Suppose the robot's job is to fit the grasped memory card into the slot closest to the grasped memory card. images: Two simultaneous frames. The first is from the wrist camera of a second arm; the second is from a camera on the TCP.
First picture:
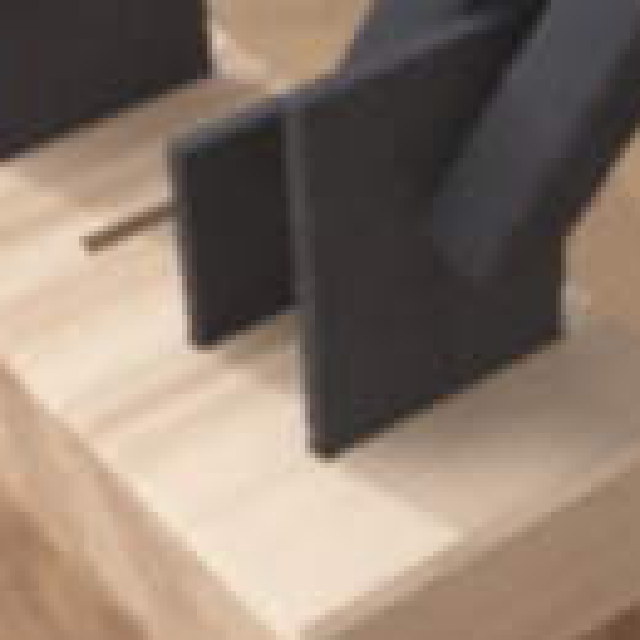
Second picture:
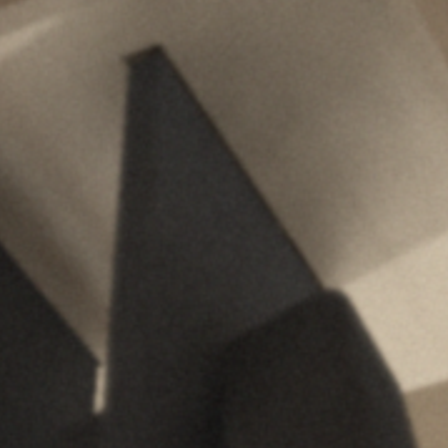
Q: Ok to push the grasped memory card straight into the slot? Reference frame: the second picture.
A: Yes. It's lined up and straight, so push it straight in.
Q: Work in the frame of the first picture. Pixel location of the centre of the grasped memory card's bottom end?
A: x=438, y=388
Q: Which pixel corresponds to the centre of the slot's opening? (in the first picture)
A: x=440, y=389
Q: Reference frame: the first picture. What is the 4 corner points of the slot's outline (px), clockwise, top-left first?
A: x=304, y=446, x=548, y=319, x=569, y=335, x=324, y=464
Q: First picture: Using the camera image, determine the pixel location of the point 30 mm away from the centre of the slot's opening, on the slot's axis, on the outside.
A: x=434, y=63
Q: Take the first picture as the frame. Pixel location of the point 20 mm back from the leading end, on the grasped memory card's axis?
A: x=435, y=180
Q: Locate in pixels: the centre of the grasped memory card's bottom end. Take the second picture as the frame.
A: x=233, y=187
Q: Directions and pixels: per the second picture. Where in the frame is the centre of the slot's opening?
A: x=232, y=184
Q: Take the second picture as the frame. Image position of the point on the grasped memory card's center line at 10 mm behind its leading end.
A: x=233, y=314
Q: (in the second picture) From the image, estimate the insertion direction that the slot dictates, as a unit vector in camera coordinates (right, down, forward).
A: [0.01, -0.64, 0.77]
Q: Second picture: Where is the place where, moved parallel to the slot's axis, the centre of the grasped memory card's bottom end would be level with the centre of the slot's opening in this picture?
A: x=233, y=185
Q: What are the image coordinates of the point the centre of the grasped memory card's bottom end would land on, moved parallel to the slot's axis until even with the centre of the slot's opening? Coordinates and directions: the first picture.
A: x=438, y=390
